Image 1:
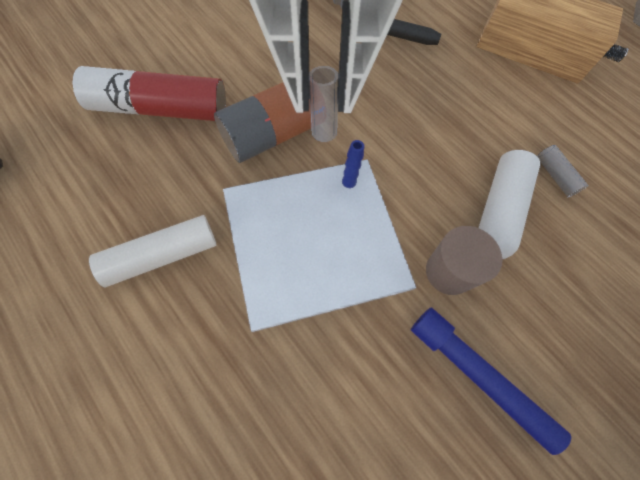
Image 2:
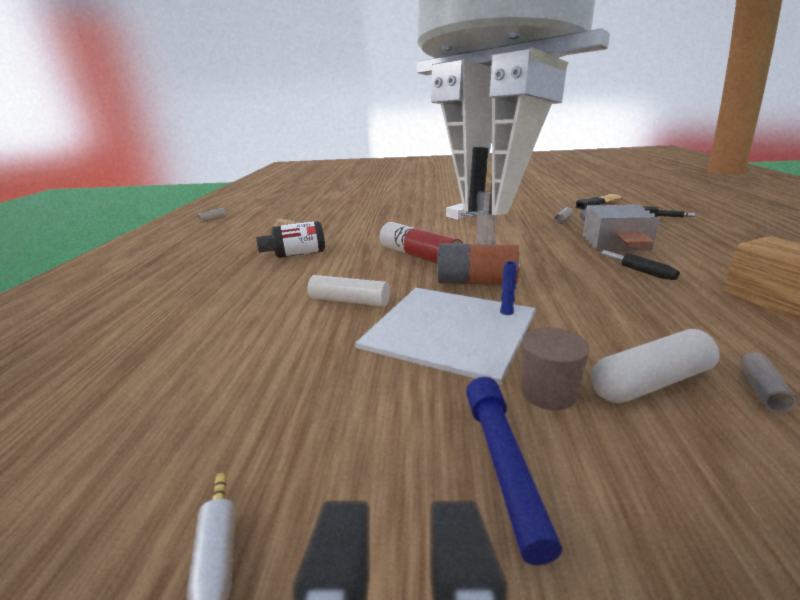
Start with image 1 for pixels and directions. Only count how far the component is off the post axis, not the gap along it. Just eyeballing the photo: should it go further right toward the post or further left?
It should go further right.
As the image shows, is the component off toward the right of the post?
No
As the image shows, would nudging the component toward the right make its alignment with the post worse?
No
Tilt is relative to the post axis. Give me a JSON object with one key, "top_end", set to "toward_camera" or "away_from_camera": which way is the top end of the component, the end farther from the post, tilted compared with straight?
{"top_end": "away_from_camera"}
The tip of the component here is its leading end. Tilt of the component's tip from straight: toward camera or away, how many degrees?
Toward, 5°
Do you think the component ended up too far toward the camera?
Yes
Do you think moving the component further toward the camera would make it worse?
Yes
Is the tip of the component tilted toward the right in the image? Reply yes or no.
yes
